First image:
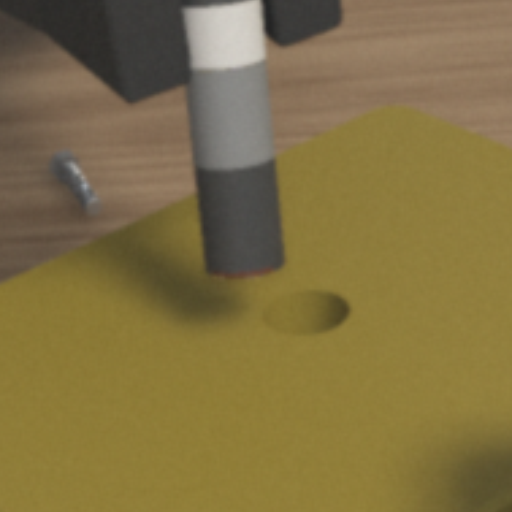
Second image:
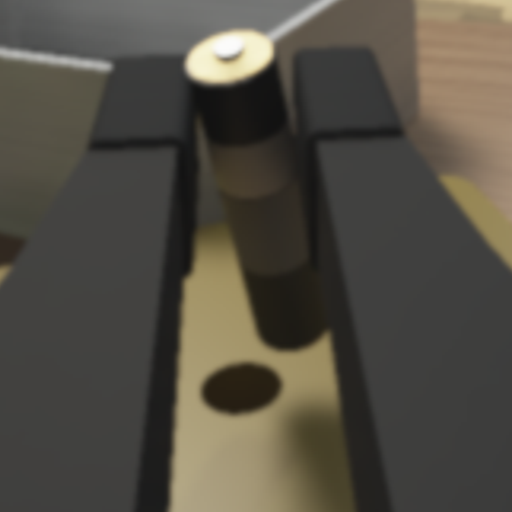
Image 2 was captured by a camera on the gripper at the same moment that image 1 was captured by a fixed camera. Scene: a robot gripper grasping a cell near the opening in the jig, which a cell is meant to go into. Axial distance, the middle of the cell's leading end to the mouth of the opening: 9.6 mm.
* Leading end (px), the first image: (245, 268)
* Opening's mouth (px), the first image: (306, 312)
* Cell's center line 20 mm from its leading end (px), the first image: (229, 117)
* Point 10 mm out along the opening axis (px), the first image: (300, 246)
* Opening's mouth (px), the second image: (241, 387)
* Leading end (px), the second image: (293, 324)
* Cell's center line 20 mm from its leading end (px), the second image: (267, 214)
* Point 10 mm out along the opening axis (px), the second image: (233, 327)
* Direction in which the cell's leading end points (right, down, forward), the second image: [0.18, 0.81, 0.56]
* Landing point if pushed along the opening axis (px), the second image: (299, 382)
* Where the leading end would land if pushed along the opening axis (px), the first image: (252, 331)
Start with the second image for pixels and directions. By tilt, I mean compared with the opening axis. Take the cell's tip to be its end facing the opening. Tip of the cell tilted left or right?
Right
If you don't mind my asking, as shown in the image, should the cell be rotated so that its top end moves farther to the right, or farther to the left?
Its top end should move 5.7° farther to the right.
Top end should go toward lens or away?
away
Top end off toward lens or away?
toward
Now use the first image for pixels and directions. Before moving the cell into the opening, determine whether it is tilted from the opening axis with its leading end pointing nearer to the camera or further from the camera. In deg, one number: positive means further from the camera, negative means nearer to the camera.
-13.0
